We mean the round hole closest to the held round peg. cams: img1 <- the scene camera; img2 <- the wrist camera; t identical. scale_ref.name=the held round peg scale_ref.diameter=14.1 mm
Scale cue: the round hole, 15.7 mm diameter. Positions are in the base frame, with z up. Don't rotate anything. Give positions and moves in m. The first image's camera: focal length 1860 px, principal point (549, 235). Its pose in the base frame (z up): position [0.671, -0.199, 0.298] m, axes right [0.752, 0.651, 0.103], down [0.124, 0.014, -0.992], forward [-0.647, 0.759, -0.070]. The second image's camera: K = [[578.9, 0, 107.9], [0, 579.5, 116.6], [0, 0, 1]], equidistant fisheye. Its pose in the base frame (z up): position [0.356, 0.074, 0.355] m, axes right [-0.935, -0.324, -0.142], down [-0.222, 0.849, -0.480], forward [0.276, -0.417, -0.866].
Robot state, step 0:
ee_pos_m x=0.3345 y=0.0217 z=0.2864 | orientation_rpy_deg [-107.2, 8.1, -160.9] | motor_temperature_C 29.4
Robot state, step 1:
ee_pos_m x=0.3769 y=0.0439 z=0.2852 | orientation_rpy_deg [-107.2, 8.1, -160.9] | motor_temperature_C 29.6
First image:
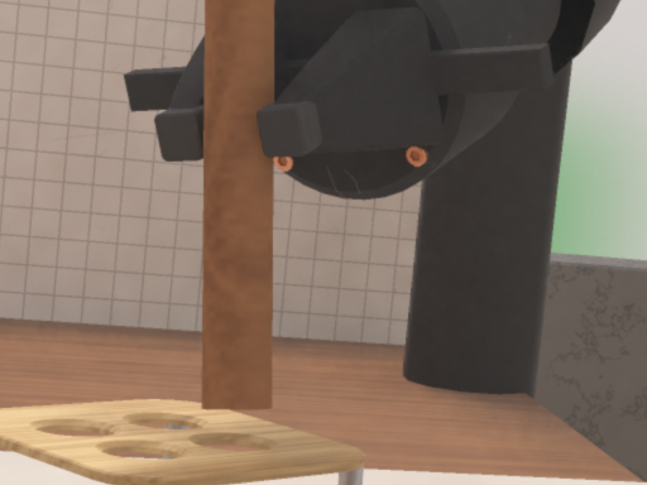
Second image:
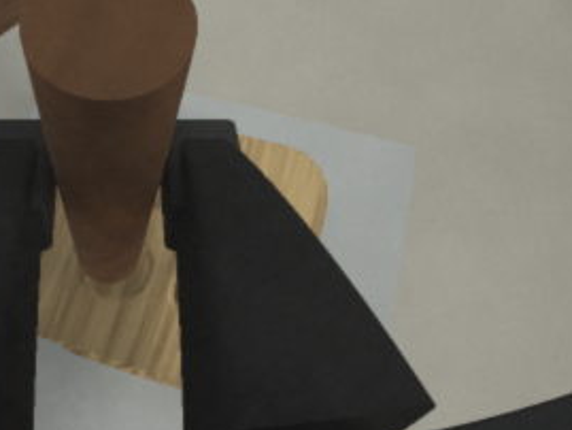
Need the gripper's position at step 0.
x=0.3345 y=0.0217 z=0.2864
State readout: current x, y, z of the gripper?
x=0.3769 y=0.0439 z=0.2852
